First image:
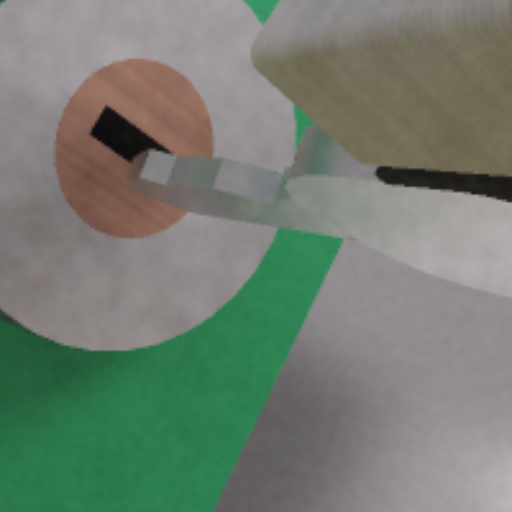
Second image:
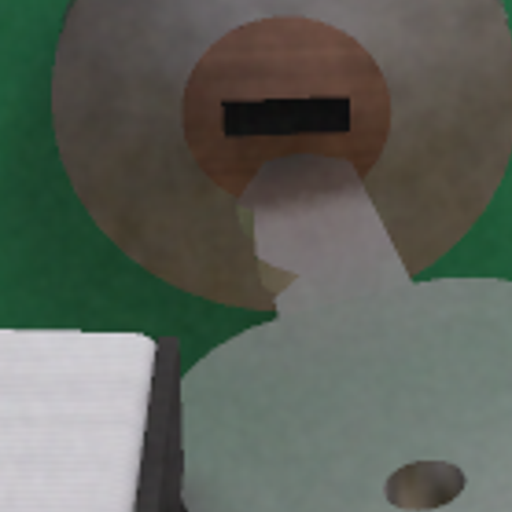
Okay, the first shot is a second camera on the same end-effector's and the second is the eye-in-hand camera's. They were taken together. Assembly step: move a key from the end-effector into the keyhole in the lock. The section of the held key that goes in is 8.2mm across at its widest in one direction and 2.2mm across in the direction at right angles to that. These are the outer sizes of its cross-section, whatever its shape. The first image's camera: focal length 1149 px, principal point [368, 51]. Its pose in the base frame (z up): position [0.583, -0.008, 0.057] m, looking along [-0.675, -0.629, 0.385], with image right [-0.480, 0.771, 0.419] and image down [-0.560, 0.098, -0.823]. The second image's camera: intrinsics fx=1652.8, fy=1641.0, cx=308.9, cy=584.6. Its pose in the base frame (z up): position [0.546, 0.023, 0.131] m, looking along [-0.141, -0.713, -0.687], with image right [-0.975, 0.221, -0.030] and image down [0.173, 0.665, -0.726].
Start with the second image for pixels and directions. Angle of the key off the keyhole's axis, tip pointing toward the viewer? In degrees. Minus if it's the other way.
-4.1
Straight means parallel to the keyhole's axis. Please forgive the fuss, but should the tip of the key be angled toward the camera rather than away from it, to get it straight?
Yes
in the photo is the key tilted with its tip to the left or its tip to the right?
left
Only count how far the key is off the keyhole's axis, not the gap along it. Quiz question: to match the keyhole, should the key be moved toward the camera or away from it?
Toward it
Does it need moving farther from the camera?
No.
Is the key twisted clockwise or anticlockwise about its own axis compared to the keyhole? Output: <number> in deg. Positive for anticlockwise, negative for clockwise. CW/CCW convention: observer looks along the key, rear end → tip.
8.3
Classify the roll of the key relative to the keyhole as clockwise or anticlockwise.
Anticlockwise
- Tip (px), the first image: [139, 177]
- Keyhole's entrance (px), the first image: [138, 148]
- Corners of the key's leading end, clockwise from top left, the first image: [133, 158], [155, 170], [144, 196], [122, 185]
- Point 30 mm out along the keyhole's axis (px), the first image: [396, 173]
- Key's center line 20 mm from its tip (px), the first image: [341, 206]
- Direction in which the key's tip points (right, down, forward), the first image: [-0.78, -0.02, 0.62]
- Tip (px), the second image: [285, 171]
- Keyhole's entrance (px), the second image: [286, 116]
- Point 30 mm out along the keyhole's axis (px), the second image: [295, 379]
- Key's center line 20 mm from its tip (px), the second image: [347, 317]
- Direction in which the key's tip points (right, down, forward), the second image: [-0.19, -0.62, 0.76]
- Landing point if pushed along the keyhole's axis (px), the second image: [285, 150]
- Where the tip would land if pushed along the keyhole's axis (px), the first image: [120, 175]
